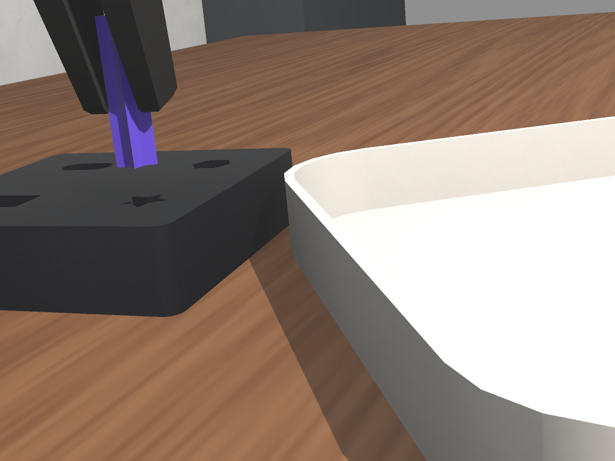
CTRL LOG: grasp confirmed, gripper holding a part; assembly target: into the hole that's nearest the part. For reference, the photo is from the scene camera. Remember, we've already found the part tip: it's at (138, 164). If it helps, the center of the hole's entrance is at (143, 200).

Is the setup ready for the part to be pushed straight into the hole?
Yes. It's lined up and straight, so guide it straight in.
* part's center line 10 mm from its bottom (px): (132, 120)
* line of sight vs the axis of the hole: 77°
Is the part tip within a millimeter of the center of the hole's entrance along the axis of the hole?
no
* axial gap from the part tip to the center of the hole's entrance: 8.4 mm
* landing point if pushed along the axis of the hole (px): (143, 200)
